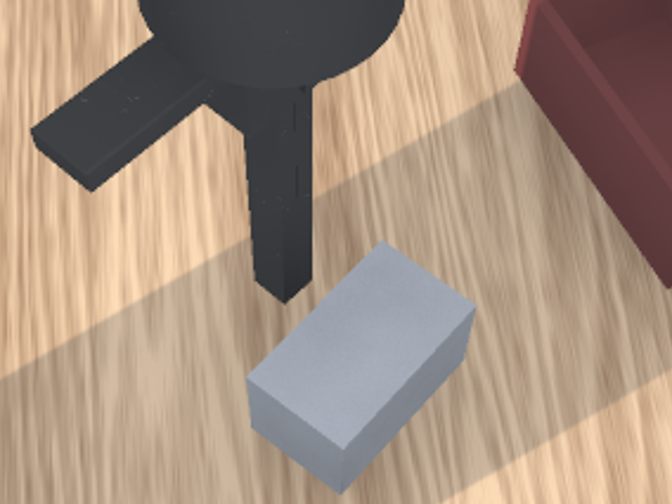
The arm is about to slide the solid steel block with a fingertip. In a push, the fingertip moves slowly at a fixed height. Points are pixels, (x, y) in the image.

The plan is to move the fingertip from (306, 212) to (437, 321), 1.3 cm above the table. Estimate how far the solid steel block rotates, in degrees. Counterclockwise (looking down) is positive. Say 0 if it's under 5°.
-37
